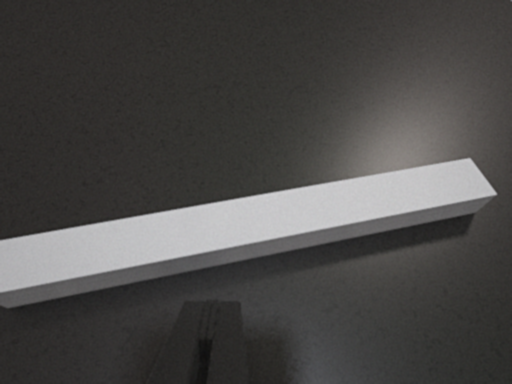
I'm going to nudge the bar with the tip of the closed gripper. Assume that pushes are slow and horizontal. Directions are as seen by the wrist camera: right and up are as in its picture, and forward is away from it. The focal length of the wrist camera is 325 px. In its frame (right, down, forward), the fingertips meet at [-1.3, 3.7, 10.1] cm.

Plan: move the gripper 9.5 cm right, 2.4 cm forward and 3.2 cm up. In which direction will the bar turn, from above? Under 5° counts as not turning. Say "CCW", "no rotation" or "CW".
no rotation

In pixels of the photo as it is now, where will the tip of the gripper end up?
[466, 206]
